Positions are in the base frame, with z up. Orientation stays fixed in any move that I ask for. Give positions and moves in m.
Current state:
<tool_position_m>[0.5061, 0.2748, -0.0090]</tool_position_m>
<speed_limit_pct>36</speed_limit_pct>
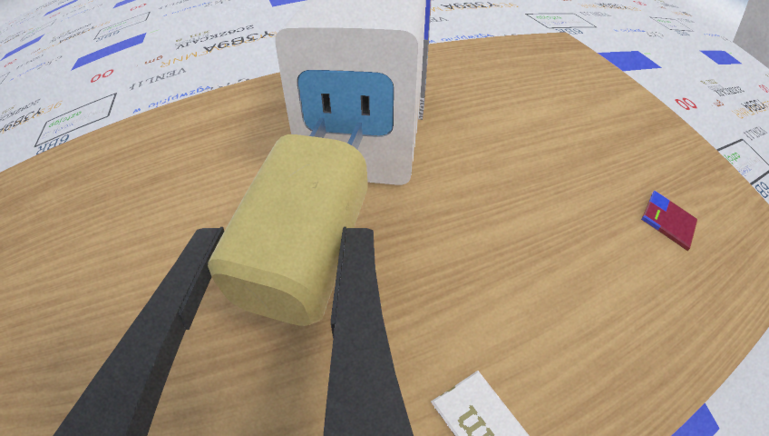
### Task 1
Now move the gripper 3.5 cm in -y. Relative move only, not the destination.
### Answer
[0.0000, -0.0350, 0.0000]
